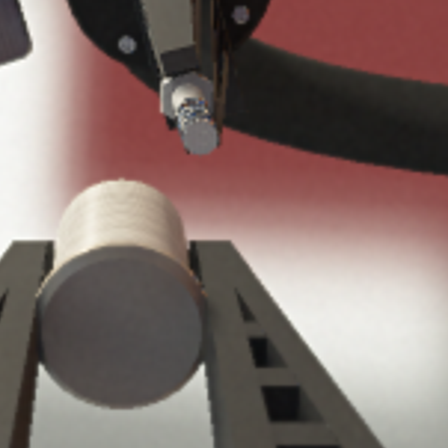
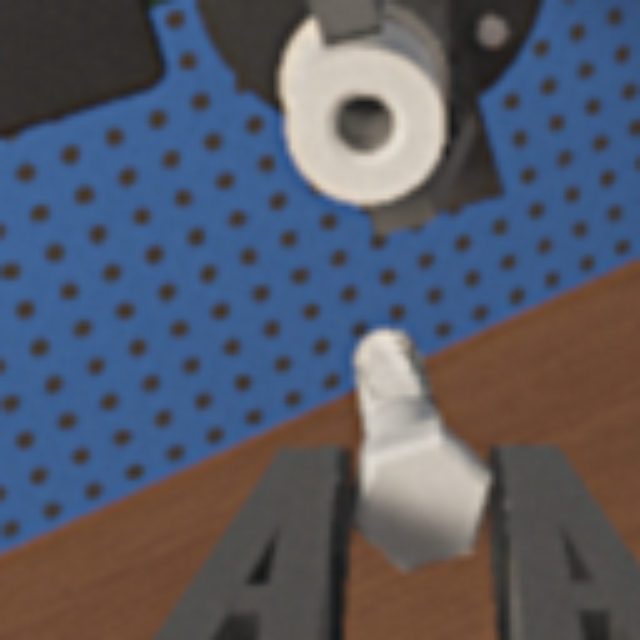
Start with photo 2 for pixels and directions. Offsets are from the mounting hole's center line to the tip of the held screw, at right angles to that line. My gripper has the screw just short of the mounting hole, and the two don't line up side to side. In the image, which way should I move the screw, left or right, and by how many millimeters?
Left, 1.8 mm
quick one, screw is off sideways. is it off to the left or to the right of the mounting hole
to the right
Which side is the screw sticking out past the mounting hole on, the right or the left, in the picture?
right
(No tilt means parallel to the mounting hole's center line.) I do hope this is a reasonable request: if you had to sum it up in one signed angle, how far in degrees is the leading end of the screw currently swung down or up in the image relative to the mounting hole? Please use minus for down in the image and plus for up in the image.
-2°
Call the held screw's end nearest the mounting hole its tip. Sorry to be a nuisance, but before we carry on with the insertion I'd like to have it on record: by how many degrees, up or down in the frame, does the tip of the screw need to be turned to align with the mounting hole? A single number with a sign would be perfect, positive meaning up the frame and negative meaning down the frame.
+2°
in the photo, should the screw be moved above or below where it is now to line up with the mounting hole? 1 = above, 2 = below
1
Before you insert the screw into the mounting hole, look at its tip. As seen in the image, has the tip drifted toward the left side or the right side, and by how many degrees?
The left side, 3 degrees
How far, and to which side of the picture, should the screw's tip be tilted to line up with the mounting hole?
3° to the right
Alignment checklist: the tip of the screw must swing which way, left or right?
right
